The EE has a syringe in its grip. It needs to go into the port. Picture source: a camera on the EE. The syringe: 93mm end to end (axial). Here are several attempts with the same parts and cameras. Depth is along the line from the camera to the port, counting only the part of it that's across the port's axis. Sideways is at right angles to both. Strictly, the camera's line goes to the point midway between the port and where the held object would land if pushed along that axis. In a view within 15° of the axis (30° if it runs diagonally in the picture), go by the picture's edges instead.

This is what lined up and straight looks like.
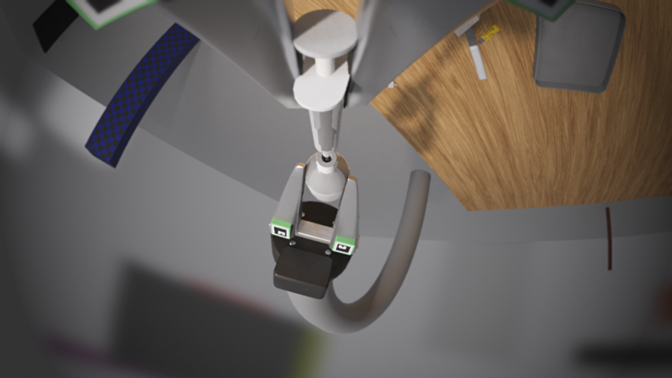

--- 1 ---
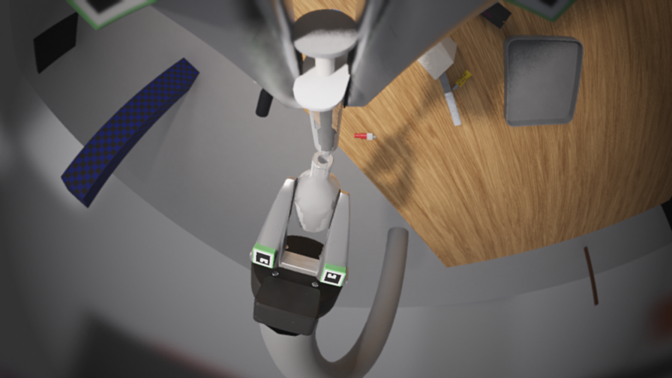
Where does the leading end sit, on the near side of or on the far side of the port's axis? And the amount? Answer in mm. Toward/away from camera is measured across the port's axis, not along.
0 mm
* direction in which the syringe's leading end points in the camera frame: [-0.04, 0.14, 0.99]

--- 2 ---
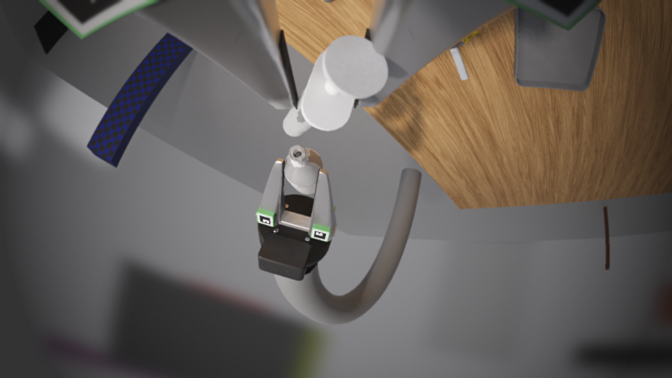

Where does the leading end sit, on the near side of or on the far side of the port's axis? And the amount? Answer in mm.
far side, 2 mm
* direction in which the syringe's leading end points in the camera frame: [-0.33, -0.08, 0.94]

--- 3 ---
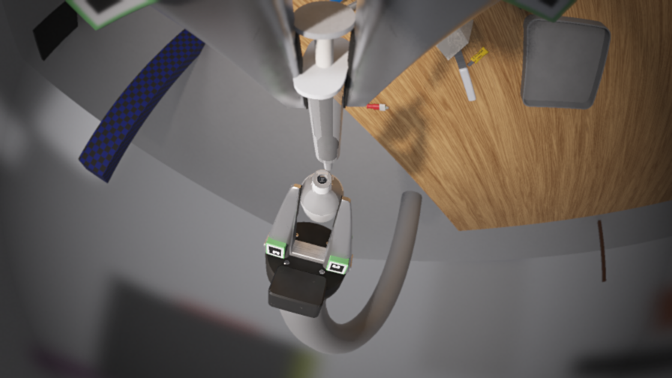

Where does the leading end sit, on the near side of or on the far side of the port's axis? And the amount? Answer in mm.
far side, 2 mm
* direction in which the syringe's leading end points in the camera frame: [-0.02, 0.27, 0.96]

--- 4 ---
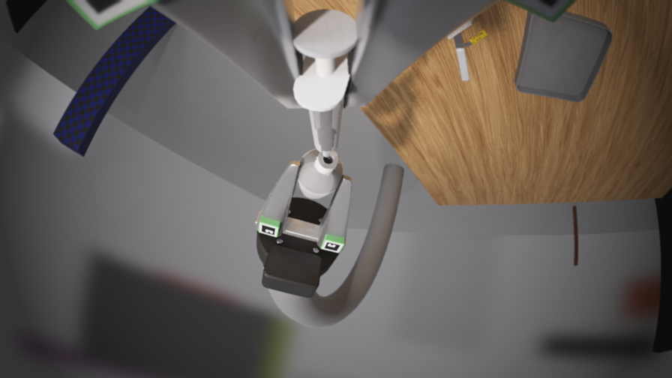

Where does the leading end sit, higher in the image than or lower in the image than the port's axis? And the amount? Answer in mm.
higher, 2 mm
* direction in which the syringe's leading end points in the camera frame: [-0.04, 0.14, 0.99]

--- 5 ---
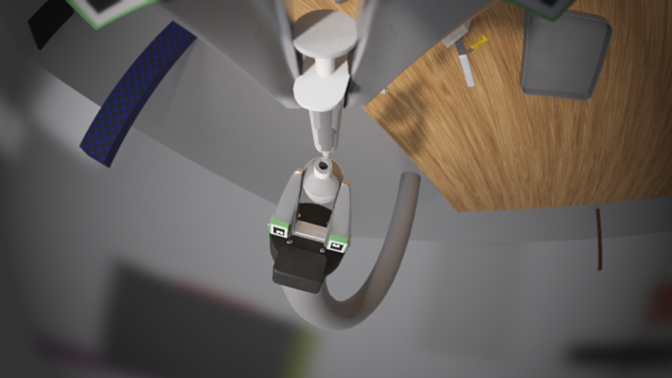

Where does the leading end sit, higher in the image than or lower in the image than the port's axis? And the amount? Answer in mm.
0 mm
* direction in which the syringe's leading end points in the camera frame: [-0.04, 0.14, 0.99]

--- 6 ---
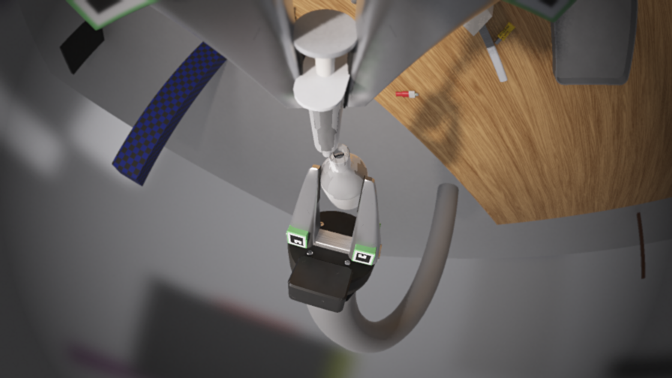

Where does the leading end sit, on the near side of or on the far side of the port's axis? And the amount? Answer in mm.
far side, 2 mm
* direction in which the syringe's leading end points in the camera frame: [-0.04, 0.14, 0.99]

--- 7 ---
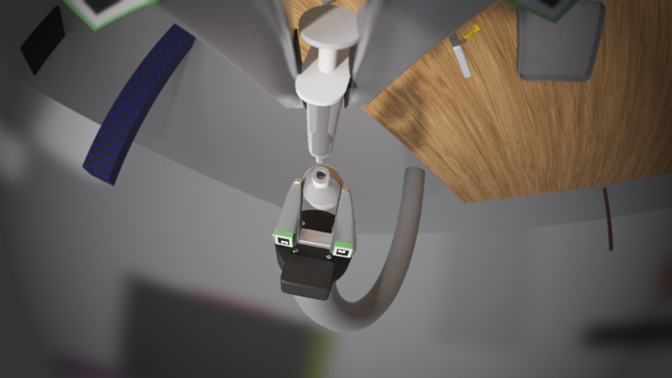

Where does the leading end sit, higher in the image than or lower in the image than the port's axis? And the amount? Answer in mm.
higher, 3 mm
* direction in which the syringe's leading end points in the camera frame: [-0.09, 0.20, 0.98]
